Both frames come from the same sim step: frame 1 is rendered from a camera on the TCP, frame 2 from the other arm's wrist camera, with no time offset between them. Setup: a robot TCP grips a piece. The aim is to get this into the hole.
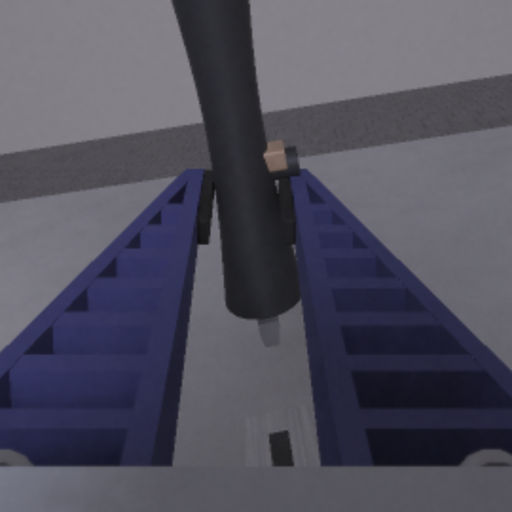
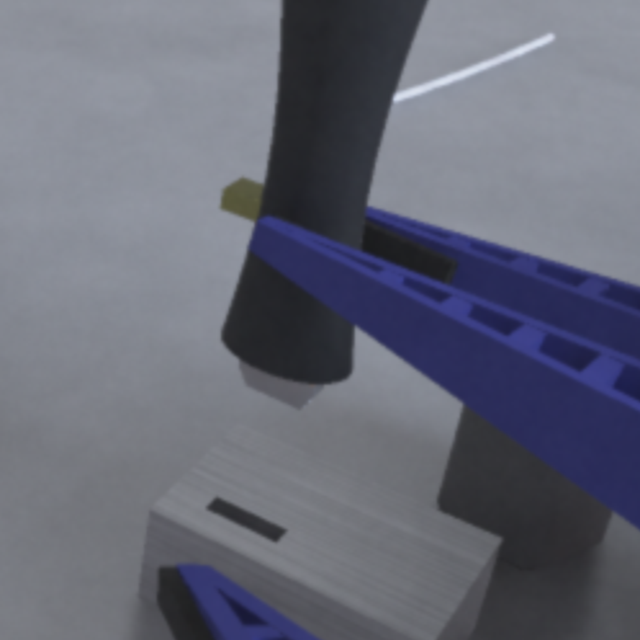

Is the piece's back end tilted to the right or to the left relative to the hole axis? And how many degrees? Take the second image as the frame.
0°
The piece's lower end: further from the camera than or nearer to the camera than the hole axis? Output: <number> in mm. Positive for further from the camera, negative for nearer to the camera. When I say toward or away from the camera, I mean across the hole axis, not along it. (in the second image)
2.0
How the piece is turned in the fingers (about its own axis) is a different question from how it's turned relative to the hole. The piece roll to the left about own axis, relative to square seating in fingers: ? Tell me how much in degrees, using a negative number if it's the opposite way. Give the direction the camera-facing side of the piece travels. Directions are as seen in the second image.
0
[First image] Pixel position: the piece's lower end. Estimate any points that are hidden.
(272, 333)
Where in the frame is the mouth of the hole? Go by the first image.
(281, 452)
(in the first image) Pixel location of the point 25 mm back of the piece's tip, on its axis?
(248, 203)
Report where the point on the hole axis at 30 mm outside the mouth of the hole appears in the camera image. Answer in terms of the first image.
(253, 300)
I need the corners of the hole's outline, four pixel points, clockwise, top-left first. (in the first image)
(268, 433), (288, 429), (295, 473), (273, 477)
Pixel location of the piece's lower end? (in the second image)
(277, 394)
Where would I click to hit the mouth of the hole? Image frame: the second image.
(245, 519)
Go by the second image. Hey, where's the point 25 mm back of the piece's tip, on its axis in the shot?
(304, 250)
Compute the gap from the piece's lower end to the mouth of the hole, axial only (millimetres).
23.2
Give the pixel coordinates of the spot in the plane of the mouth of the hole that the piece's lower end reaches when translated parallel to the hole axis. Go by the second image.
(255, 513)
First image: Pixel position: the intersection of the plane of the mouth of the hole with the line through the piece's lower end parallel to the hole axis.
(293, 451)
